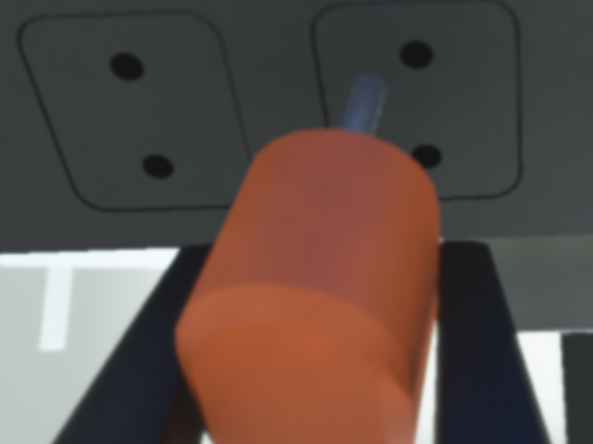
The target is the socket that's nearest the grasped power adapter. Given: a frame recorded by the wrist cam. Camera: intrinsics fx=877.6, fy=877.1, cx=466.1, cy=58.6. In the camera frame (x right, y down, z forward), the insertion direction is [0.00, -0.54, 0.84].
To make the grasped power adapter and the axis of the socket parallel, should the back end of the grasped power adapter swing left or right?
Right

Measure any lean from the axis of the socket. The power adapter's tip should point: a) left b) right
a

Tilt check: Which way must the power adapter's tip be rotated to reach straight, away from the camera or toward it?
The tip must be rotated 3° away from the camera.

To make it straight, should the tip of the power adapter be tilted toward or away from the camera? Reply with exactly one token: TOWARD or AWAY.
AWAY

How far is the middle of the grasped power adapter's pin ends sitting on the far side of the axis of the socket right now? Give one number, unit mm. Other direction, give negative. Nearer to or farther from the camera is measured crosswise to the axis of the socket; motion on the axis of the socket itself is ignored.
+1

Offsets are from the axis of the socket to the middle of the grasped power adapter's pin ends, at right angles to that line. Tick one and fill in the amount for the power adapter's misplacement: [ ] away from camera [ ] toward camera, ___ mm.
Away from camera, 1 mm

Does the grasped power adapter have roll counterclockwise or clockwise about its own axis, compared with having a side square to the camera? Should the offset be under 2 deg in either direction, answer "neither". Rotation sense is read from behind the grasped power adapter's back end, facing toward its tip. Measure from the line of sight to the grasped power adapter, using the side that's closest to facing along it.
Counterclockwise
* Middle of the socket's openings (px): (421, 107)
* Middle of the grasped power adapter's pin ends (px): (376, 137)
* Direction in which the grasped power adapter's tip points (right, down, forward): [0.10, -0.56, 0.82]
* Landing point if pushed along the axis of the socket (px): (380, 110)
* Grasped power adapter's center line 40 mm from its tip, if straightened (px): (343, 367)
